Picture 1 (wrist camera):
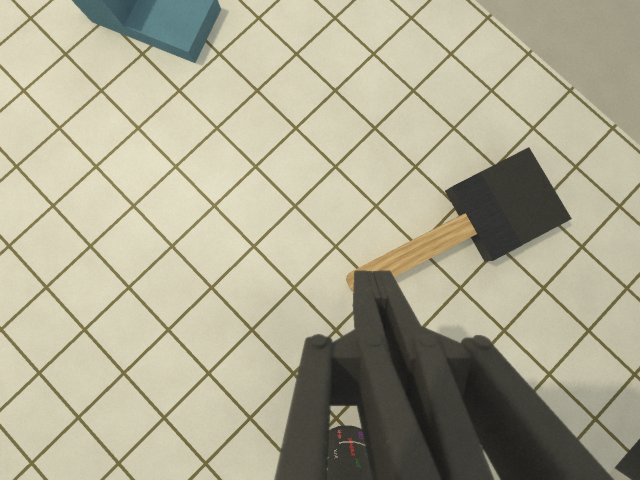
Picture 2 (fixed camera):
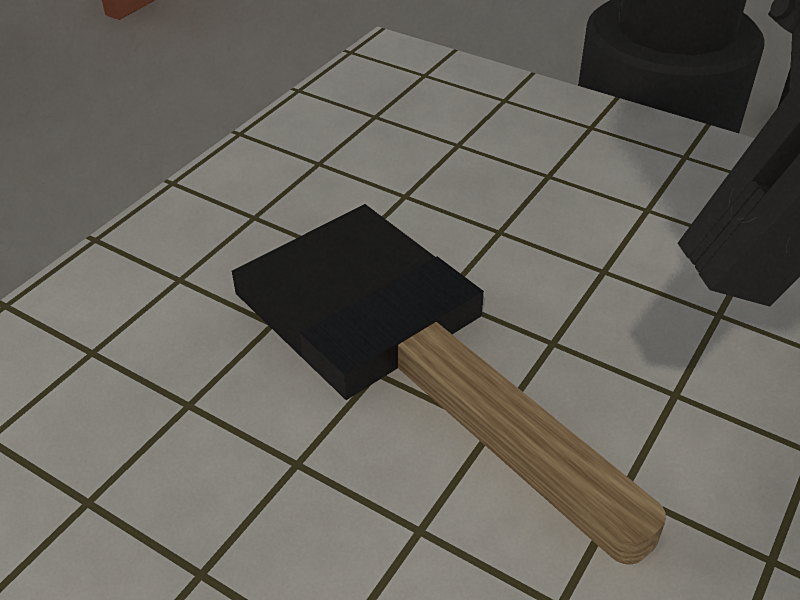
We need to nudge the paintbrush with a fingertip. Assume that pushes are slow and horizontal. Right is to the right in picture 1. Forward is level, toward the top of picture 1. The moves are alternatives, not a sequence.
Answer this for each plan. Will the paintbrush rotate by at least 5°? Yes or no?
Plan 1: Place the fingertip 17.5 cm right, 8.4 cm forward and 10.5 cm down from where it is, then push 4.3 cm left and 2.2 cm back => No
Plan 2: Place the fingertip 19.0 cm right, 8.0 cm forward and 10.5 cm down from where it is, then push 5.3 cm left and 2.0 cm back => No
